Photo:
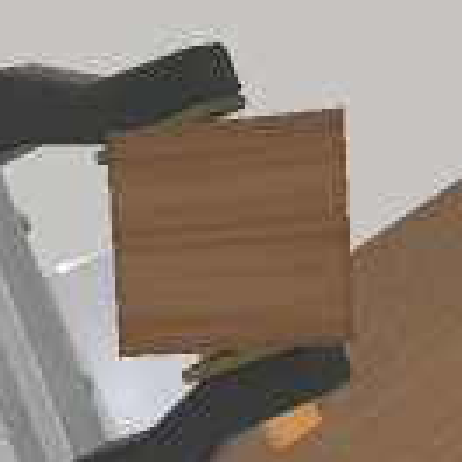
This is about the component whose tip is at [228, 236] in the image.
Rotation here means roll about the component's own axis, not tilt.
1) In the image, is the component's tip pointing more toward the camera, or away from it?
toward

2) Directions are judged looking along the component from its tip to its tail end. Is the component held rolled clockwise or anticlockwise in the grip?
clockwise

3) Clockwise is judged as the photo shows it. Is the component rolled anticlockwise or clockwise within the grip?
clockwise
